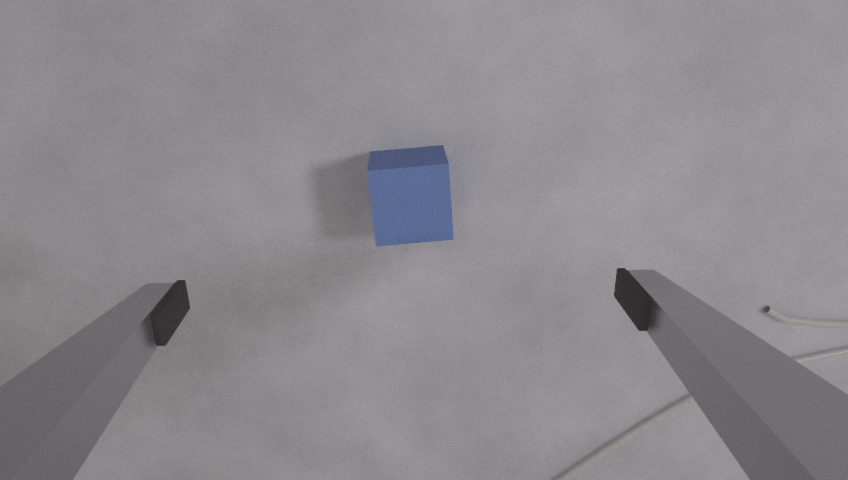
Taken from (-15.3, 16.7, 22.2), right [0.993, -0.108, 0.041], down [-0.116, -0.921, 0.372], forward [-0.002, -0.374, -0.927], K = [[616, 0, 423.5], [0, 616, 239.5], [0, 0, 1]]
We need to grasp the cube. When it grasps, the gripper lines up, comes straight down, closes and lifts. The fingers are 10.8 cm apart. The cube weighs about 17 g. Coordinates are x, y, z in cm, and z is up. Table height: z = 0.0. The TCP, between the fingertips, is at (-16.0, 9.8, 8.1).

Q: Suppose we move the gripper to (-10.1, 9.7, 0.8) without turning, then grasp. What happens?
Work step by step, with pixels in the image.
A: Open fingertips: (413, 185) and (707, 179)
Their height above the table: 0.8 cm
Way in: a finger hits the cube at (409, 212).
Answer: A finger hits the cube on the way in.
